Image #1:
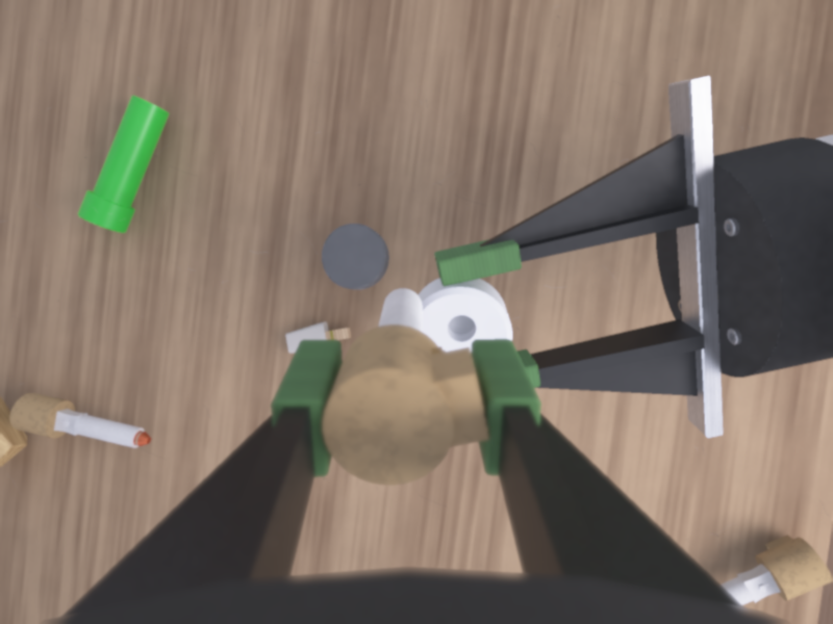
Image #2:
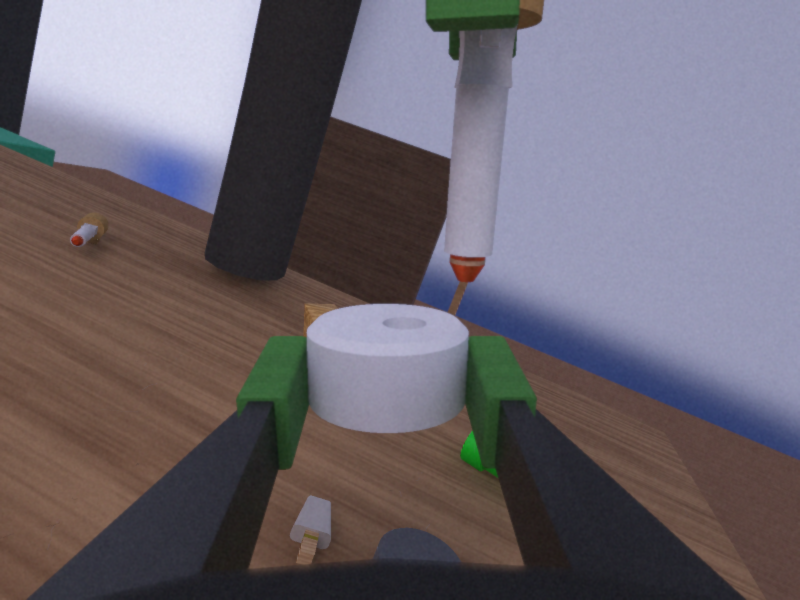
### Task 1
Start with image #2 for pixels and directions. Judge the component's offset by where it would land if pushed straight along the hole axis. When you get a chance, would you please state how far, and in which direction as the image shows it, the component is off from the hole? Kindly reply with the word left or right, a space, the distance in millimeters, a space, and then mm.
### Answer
right 12.5 mm

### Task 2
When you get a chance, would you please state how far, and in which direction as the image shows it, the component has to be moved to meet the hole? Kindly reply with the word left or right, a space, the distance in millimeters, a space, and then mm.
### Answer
left 12.5 mm

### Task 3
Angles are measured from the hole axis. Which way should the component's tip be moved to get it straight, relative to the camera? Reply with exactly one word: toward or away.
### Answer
toward

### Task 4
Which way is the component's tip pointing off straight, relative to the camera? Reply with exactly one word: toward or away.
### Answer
away

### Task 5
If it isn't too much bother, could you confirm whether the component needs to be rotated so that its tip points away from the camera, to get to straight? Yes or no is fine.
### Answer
No

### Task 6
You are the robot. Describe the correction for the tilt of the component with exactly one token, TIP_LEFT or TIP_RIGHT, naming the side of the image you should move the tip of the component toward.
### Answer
TIP_RIGHT

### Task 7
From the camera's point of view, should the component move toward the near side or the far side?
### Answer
Toward the near side.
